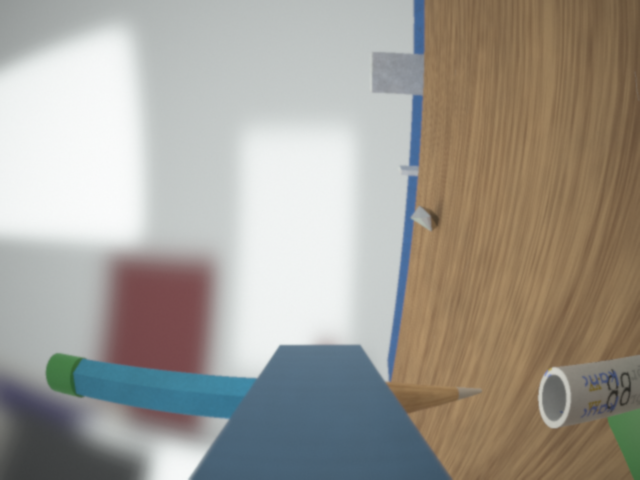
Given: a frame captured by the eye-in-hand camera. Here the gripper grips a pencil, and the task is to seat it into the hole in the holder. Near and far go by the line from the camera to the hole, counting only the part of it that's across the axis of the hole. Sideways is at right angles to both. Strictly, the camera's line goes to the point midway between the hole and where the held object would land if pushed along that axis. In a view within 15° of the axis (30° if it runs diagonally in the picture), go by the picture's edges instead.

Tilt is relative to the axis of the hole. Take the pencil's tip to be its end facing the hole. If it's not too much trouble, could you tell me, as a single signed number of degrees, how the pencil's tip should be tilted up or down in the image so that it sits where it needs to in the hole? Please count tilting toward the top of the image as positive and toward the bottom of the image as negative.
-3.7°
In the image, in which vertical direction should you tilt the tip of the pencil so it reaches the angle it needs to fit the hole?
Down
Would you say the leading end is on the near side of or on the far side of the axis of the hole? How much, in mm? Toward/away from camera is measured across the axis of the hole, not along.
far side, 3.7 mm
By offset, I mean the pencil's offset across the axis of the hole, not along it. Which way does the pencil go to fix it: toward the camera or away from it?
Toward the camera, 3.7 mm.
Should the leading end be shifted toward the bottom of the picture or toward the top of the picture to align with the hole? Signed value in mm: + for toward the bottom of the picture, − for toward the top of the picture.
3.6
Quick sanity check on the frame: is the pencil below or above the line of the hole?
Above
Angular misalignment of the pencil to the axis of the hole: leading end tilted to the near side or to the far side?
far side
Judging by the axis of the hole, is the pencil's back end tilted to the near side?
yes
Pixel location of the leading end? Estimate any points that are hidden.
(480, 390)
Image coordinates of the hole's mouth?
(553, 397)
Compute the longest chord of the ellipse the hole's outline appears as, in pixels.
47 px
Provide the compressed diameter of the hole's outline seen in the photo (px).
25 px
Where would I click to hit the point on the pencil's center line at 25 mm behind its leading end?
(378, 400)
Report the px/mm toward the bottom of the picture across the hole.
4.0
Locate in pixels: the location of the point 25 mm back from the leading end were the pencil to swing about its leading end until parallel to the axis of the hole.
(378, 393)
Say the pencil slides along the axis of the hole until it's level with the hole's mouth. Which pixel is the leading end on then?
(545, 384)
